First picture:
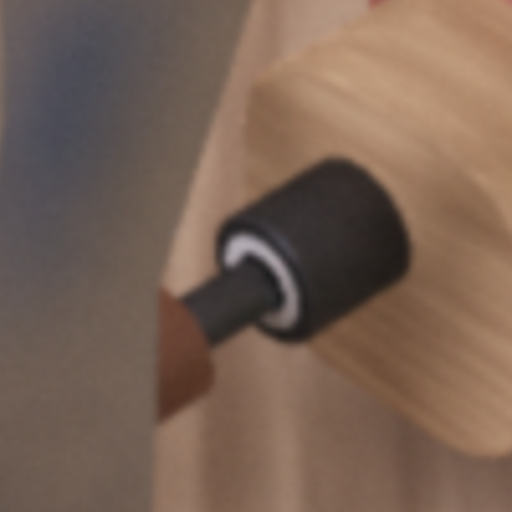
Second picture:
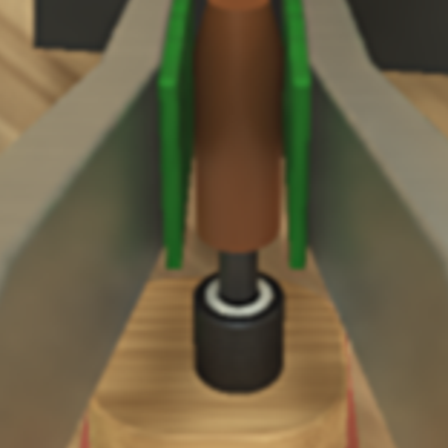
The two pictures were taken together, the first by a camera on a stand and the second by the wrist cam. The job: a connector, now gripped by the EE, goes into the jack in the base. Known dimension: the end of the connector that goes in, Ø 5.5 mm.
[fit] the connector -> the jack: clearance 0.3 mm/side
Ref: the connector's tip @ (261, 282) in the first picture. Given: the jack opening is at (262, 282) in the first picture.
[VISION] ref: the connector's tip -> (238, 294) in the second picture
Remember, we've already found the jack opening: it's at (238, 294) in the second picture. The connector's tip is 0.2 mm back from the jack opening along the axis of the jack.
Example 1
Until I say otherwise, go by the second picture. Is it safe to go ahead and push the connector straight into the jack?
Yes. It's lined up and straight, so slide it straight in.
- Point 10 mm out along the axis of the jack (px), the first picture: (178, 335)
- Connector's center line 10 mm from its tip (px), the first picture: (177, 334)
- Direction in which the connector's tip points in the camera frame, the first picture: [0.76, -0.45, 0.46]
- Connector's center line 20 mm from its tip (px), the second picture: (238, 169)
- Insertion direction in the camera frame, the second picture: [0.00, 0.92, 0.39]
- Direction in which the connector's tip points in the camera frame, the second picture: [-0.01, 0.92, 0.39]
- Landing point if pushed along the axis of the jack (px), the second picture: (238, 294)
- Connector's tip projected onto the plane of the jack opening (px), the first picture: (262, 281)

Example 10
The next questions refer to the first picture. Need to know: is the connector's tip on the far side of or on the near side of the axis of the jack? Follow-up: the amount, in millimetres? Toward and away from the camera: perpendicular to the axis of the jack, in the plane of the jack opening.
0 mm

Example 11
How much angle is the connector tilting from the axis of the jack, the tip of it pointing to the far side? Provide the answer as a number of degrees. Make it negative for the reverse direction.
0
